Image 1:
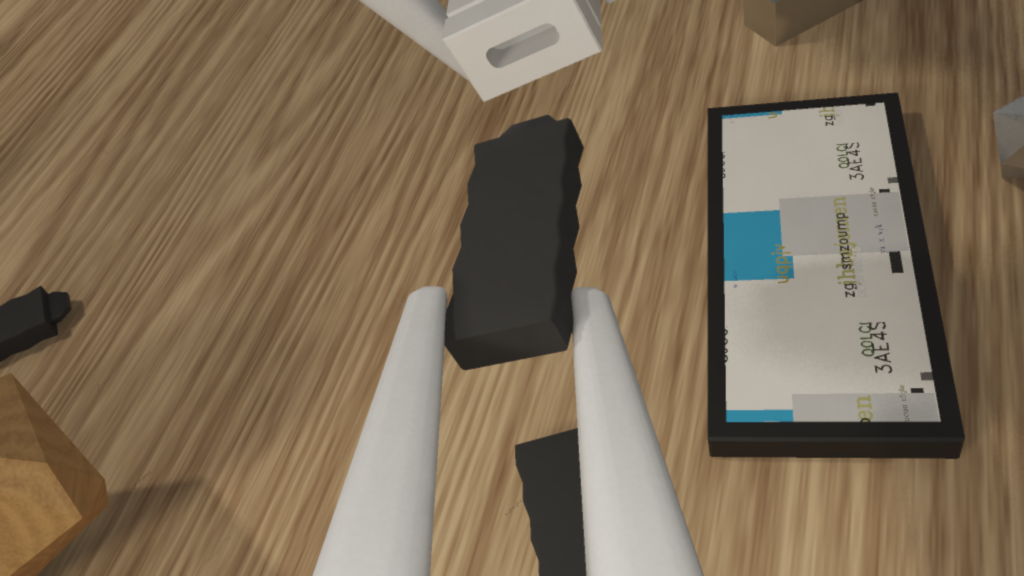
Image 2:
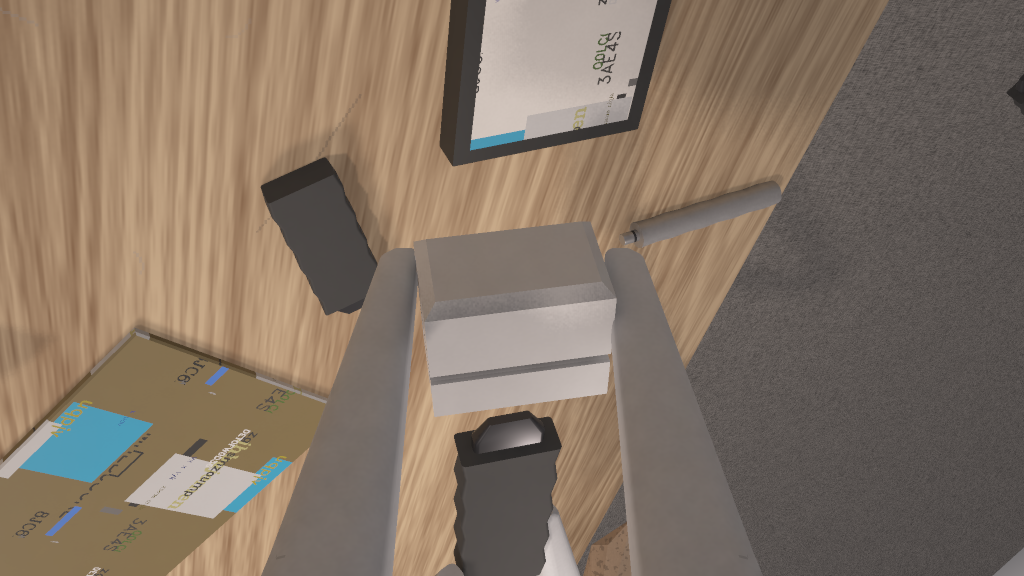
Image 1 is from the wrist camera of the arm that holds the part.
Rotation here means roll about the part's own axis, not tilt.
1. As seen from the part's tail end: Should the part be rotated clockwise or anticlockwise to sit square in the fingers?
Clockwise
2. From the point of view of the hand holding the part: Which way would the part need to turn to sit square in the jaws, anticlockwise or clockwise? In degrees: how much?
Clockwise, 23.2°
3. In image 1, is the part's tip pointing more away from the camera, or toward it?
Away
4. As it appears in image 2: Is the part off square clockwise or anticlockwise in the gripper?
Clockwise
